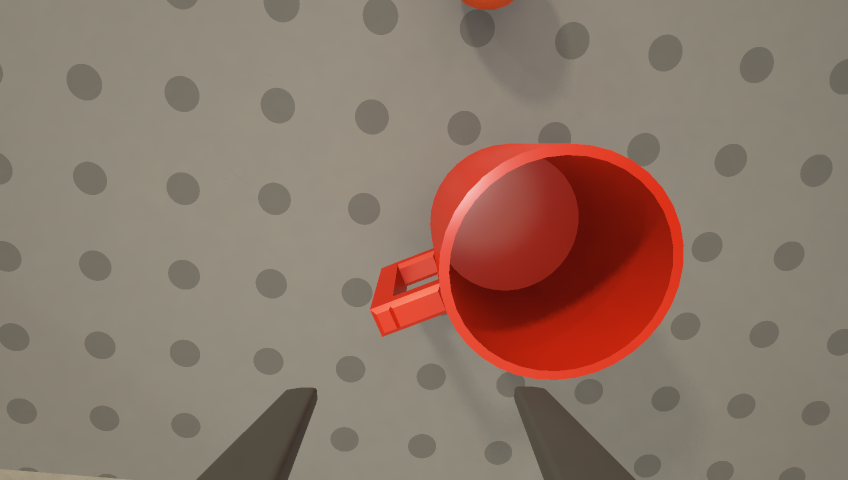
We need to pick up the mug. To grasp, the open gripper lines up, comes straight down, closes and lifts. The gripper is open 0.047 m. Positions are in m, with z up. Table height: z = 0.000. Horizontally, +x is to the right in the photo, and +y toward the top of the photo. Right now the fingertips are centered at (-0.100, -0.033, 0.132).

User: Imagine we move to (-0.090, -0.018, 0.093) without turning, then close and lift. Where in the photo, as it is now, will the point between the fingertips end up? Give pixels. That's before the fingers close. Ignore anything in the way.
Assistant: (445, 278)

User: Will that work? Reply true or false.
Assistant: false

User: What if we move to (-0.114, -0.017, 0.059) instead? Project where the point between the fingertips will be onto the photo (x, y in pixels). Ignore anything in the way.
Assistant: (380, 250)

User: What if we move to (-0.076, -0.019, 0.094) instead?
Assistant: (490, 283)

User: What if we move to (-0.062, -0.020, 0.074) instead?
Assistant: (519, 268)

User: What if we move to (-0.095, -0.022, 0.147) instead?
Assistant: (437, 383)
